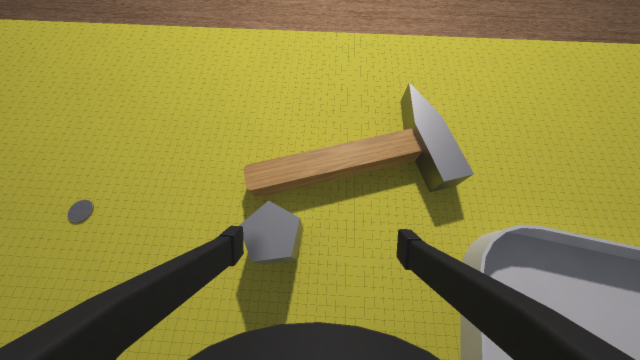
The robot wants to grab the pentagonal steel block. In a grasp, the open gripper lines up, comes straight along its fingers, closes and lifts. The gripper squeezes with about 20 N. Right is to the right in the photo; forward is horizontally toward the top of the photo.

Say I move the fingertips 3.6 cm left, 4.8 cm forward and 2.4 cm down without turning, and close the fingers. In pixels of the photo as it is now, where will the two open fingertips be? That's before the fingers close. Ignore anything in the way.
(218, 189) and (341, 191)

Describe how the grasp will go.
It slips out as the fingers close.

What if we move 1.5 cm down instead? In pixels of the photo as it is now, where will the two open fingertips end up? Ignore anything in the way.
(249, 243) and (391, 246)

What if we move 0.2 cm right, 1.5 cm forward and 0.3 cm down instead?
(250, 220) and (396, 223)

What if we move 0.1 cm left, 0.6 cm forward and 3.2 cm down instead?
(254, 238) and (383, 241)

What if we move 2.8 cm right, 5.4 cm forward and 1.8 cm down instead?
(289, 180) and (414, 182)
